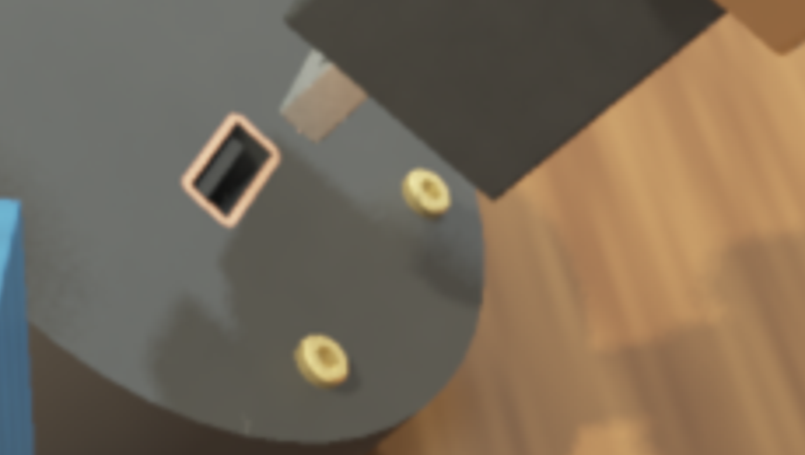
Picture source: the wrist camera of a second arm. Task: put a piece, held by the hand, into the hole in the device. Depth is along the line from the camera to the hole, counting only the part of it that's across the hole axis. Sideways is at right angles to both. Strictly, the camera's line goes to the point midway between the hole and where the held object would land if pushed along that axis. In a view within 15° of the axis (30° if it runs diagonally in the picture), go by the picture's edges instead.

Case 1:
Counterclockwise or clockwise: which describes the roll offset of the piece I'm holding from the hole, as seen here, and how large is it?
Counterclockwise, 4°.
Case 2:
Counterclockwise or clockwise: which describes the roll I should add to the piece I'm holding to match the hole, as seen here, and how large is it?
Clockwise, 4°.
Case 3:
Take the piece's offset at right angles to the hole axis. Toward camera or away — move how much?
1.7 mm away from the camera.
